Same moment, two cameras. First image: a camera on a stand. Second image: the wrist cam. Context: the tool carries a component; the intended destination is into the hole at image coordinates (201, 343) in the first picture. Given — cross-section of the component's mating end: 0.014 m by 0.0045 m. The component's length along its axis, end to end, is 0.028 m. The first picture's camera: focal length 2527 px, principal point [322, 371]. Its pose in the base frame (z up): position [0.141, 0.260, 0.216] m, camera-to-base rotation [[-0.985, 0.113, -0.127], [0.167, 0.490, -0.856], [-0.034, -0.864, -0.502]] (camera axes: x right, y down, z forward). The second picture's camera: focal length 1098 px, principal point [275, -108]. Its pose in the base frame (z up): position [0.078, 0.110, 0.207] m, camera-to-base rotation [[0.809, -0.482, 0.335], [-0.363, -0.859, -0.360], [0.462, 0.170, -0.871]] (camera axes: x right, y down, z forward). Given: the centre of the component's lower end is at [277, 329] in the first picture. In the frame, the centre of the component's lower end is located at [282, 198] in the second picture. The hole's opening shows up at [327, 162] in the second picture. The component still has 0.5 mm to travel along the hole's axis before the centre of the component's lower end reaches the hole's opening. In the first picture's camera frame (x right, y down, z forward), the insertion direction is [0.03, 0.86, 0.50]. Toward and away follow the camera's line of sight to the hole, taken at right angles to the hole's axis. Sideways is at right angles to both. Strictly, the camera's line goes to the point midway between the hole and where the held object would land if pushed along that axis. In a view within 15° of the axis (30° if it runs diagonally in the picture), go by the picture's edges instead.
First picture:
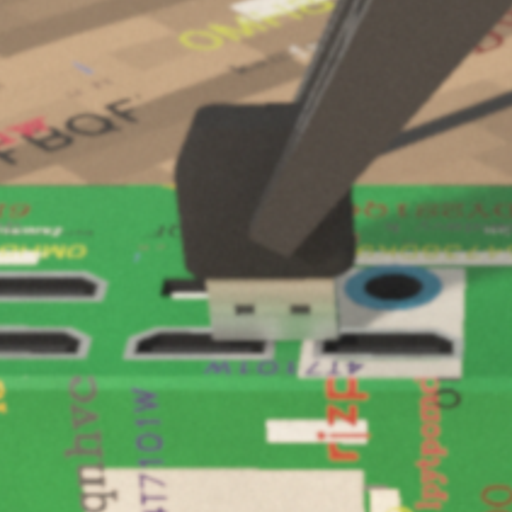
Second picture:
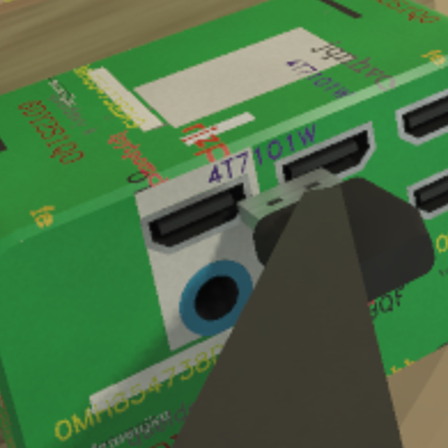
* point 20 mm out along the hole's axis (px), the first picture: [190, 181]
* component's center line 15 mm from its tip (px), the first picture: [266, 216]
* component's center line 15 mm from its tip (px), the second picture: [336, 235]
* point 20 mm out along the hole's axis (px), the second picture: [404, 220]
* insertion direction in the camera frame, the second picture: [-0.46, -0.17, 0.87]
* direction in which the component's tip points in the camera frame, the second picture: [-0.47, -0.07, 0.88]
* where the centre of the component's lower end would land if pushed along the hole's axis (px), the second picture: [280, 197]
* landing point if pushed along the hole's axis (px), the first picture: [277, 333]
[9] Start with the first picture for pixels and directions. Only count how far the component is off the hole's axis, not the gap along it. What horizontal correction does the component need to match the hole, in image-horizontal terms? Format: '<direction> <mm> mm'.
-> left 8.6 mm
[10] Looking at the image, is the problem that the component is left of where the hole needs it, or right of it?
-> It's right of it.
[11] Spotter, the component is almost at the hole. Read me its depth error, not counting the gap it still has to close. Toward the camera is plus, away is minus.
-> -1.2 mm
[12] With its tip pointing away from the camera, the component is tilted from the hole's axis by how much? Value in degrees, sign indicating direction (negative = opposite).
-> +5
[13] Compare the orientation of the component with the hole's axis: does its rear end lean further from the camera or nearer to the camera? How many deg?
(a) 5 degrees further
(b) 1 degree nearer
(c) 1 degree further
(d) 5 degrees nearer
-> d
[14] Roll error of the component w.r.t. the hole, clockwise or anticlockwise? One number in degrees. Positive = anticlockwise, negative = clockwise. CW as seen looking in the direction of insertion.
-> -2
